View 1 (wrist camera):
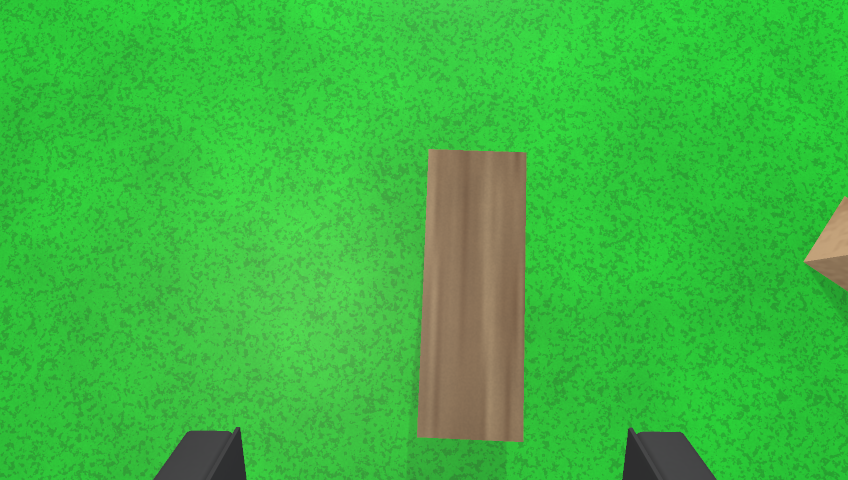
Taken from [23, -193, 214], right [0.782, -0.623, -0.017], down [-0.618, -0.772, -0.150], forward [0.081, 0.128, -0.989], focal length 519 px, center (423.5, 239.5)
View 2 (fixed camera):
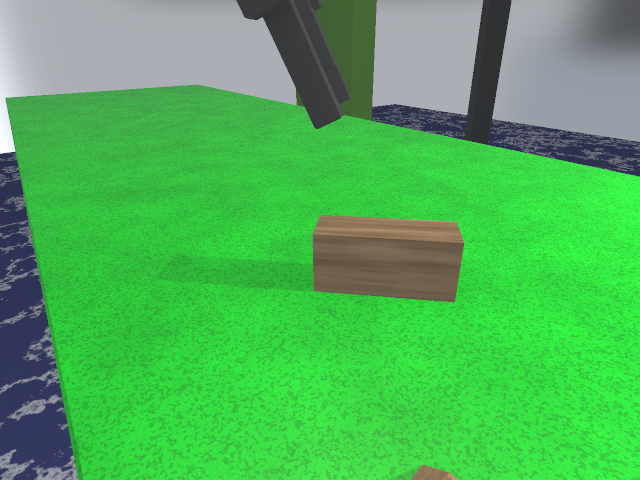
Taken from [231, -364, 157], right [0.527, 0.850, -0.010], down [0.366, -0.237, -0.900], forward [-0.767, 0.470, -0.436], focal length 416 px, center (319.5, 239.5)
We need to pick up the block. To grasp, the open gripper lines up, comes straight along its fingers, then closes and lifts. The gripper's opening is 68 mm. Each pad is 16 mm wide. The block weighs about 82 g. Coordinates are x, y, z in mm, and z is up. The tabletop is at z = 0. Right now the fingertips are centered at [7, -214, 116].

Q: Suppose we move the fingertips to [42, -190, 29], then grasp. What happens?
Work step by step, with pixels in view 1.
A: Open fingertips: [373, 277] and [564, 276]
Their height above the table: 29 mm
Way in: clear.
The fingers overlap it by 20 mm from their tips.
Width at the pads: 33 mm
Once gripped, the pads press on it head-on.
Weight: about 82 g
Center of mass: [469, 292]
The pads can hold that.
Answer: It's held firmly, and lifts cleanly.
